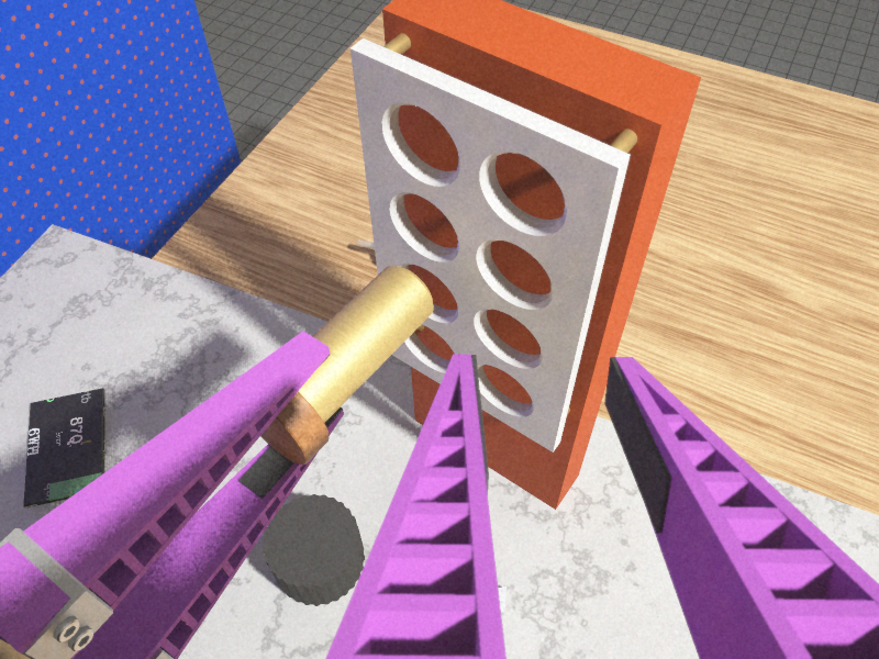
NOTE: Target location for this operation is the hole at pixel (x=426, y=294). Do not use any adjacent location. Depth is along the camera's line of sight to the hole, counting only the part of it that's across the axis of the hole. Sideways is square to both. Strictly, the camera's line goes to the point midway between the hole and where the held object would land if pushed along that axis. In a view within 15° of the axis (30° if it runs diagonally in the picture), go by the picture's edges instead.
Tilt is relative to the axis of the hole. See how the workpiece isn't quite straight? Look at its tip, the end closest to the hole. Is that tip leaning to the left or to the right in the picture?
Right

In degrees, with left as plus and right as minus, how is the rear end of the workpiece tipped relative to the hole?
+2°

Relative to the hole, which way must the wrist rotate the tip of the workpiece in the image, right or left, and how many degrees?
Left, 2 degrees

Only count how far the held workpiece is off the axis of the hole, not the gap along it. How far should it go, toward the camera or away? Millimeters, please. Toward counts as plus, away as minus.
-21.6 mm

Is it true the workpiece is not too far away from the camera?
Yes

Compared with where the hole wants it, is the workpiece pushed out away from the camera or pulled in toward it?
Pulled in
